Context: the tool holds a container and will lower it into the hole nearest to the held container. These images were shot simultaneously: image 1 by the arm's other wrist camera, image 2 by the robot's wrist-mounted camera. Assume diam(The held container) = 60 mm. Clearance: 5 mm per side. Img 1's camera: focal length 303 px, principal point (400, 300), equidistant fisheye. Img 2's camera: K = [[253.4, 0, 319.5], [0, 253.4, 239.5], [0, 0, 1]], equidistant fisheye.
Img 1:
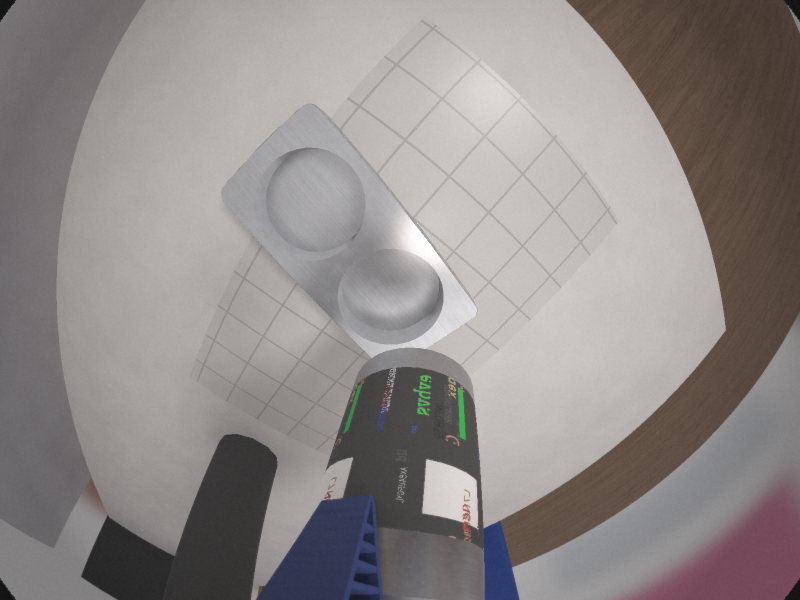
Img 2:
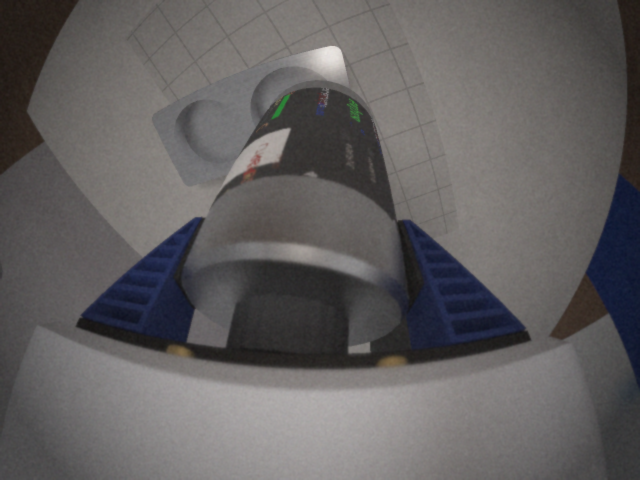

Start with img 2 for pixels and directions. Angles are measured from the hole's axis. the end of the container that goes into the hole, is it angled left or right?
right

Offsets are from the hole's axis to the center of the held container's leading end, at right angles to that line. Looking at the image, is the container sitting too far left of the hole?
No

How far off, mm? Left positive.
-23 mm

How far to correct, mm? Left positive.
23 mm

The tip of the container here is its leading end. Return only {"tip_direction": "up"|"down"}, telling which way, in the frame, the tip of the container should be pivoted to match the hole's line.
{"tip_direction": "down"}

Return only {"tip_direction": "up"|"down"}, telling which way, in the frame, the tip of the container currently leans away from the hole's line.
{"tip_direction": "up"}

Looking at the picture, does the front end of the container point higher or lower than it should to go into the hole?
higher

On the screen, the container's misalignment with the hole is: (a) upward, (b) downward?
(a) upward

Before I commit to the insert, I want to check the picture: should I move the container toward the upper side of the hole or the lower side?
Move it toward the lower side in the picture.
